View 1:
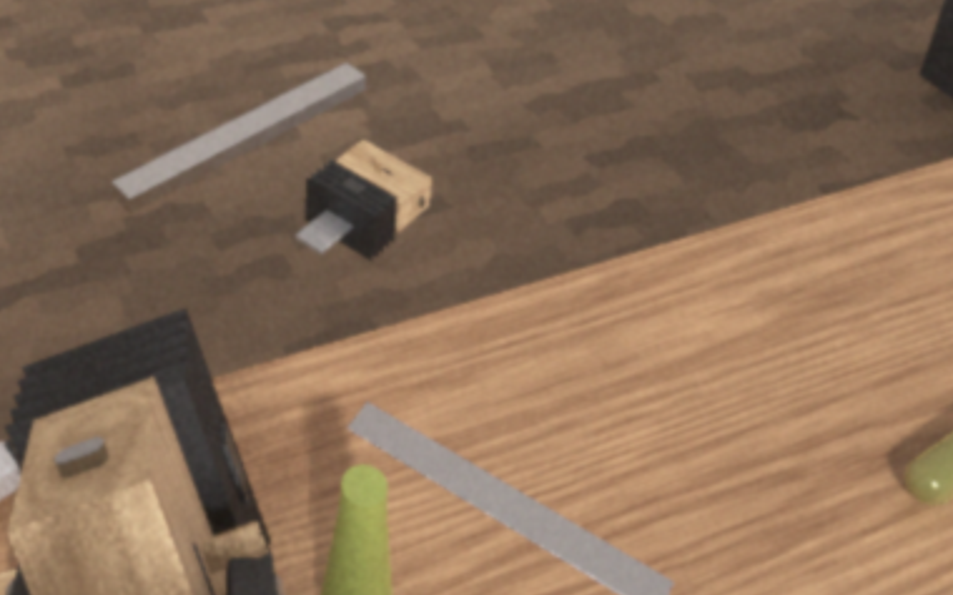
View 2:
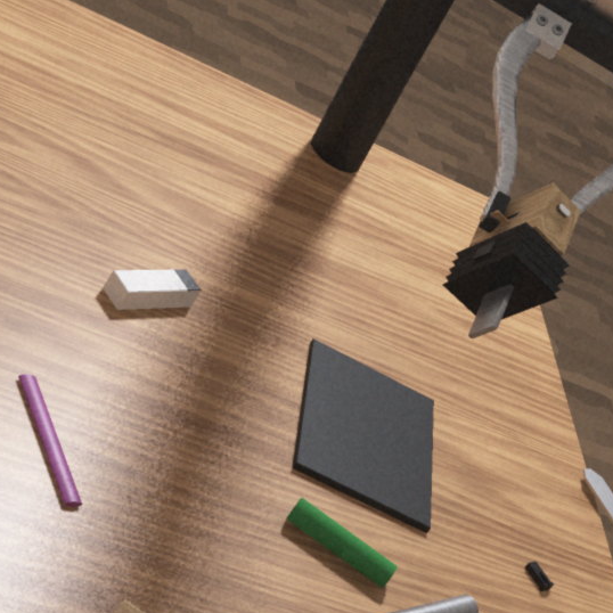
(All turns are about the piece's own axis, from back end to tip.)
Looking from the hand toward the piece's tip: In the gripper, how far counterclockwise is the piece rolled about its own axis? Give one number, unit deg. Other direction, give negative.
20
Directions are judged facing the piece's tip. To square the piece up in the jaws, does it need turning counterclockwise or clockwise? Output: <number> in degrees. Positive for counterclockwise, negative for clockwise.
20
